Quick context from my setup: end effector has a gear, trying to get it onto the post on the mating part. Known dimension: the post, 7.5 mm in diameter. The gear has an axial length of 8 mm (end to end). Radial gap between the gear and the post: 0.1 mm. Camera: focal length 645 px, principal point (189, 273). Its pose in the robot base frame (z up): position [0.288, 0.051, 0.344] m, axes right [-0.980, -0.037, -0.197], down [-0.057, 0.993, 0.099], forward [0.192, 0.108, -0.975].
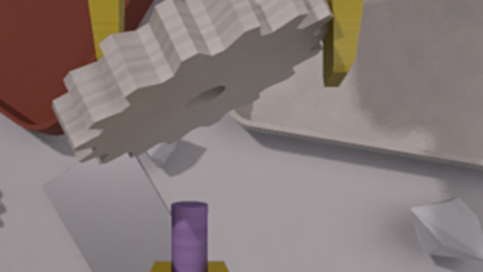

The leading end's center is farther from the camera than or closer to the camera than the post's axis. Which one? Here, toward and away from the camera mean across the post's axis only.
Closer
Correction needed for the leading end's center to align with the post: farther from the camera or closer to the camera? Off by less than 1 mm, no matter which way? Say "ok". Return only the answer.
Farther
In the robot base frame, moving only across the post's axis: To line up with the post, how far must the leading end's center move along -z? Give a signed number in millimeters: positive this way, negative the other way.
16
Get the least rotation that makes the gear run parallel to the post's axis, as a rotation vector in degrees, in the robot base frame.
[-10, -5, -28]
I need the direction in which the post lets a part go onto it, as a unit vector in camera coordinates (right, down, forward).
[0.00, 0.96, 0.29]
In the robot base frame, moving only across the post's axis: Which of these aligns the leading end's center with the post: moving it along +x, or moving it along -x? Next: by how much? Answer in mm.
+x, 6 mm
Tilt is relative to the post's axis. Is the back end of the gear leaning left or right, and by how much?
Left, 26°
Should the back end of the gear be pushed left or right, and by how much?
Right, 26°
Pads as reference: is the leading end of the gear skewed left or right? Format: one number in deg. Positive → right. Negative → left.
26
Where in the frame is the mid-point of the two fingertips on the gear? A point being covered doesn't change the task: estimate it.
(224, 79)
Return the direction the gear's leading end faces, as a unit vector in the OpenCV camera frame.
[0.44, 0.90, 0.00]
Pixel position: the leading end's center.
(204, 97)
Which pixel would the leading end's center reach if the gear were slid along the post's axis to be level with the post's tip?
(203, 222)
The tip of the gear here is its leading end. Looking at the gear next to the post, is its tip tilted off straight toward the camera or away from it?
Its tip is tilted off toward the camera.
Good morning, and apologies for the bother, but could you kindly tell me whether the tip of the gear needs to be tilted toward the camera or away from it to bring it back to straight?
Away
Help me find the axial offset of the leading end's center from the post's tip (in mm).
21 mm
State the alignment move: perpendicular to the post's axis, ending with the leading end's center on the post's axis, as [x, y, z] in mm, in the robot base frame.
[6.0, -3.1, -16.4]
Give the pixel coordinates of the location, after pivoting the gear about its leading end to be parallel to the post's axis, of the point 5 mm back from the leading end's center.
(204, 66)
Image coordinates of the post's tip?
(189, 204)
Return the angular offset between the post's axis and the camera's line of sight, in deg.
79°
